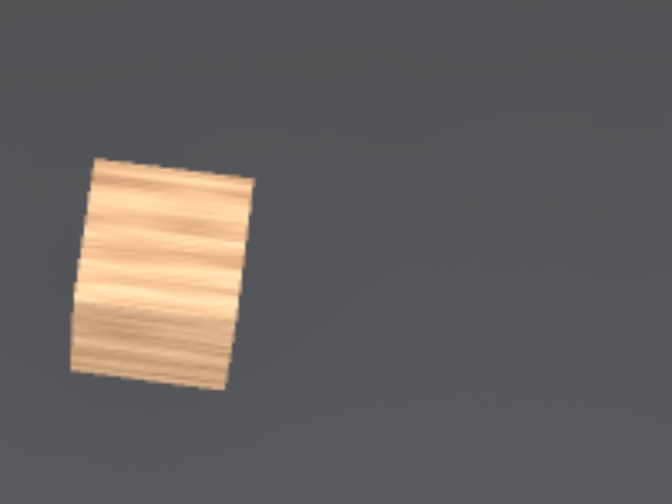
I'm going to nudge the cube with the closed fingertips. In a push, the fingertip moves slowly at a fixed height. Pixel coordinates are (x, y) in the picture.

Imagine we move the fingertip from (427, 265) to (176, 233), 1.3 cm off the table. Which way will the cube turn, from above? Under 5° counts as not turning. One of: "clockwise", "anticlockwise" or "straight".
anticlockwise
